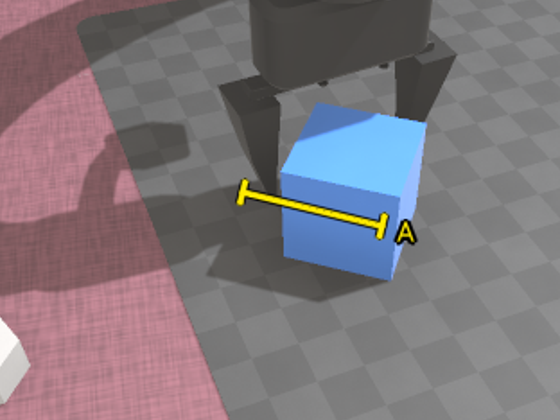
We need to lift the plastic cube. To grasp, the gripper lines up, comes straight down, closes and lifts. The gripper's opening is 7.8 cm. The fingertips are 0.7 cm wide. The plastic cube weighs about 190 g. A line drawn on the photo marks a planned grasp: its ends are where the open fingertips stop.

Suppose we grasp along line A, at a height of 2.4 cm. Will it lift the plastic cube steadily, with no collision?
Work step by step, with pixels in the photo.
Open fingertips: [242, 192] and [382, 226]
Way in: a finger hits the plastic cube at [385, 178].
Answer: No.
